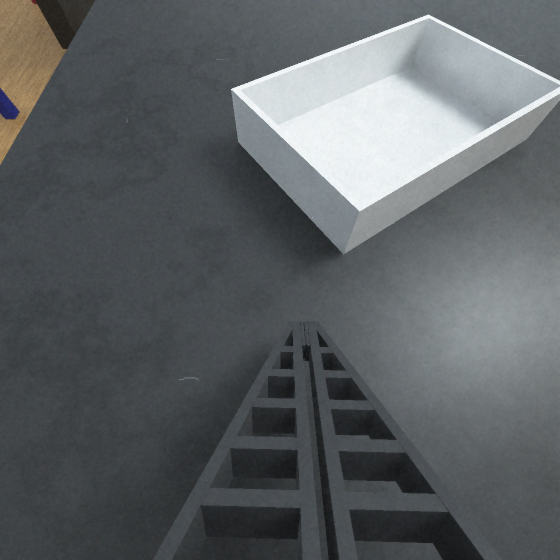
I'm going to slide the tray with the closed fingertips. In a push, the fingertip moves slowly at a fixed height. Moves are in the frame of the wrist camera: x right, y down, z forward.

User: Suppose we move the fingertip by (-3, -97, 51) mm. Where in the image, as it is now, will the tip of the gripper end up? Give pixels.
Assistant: (291, 156)

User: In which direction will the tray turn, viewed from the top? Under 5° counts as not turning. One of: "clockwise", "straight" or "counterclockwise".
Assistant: clockwise

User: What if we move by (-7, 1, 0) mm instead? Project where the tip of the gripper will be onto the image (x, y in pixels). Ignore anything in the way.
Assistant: (287, 330)

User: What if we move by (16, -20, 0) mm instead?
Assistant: (338, 283)

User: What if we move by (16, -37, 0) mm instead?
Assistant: (339, 244)
